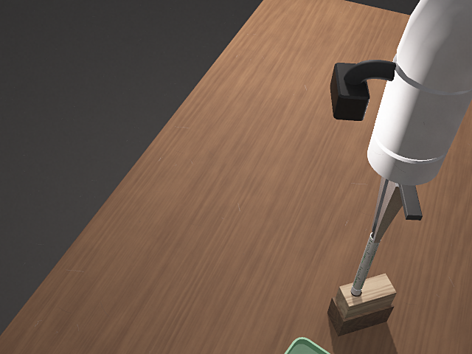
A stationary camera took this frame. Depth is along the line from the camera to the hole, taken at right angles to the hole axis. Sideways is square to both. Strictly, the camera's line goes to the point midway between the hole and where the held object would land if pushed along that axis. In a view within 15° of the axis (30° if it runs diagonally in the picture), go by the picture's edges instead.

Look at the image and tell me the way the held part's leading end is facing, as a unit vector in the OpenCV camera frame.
[-0.01, 0.66, 0.75]

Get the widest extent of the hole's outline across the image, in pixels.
12

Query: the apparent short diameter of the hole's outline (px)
9

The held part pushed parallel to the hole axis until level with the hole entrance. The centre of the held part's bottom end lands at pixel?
(355, 291)

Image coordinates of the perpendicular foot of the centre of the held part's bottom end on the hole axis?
(356, 291)

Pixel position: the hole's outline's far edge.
(357, 287)

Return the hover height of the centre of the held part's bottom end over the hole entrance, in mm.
1.3

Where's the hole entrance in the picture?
(356, 291)

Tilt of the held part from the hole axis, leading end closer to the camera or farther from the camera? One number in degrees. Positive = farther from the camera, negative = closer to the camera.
0

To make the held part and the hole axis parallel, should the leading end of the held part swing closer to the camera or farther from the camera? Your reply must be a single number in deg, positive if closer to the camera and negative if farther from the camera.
0

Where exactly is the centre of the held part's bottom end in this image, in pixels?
(355, 291)

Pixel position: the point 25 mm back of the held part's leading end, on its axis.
(359, 280)

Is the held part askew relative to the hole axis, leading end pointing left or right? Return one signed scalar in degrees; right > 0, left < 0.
0
